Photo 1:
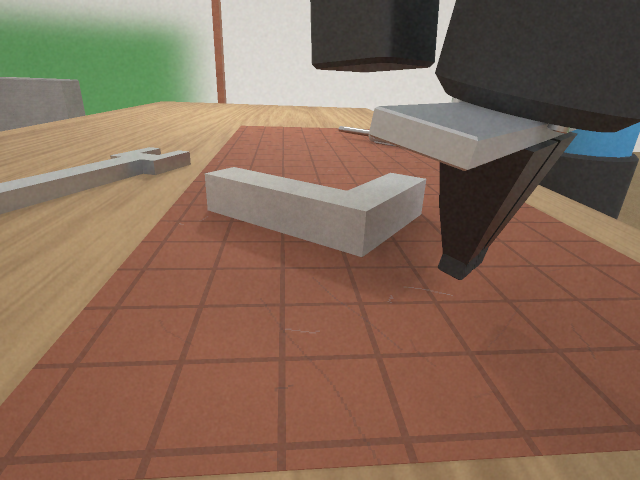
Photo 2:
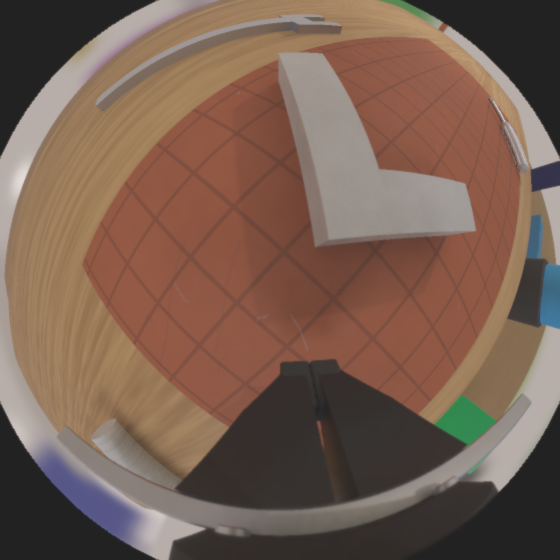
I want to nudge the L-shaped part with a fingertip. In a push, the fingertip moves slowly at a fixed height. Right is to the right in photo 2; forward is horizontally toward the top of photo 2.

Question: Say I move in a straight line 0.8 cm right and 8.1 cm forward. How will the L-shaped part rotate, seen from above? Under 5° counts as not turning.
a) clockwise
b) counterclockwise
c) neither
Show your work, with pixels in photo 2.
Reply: The push goes from [308, 369] to [329, 154].
In photo 2, it goes mostly up.
The center of mass is at [360, 150]. Projected to the push's height, it's at [362, 146].
The push's line passes left of the center of mass.
Pushing up, left of the center of mass, turns it clockwise.
Answer: a
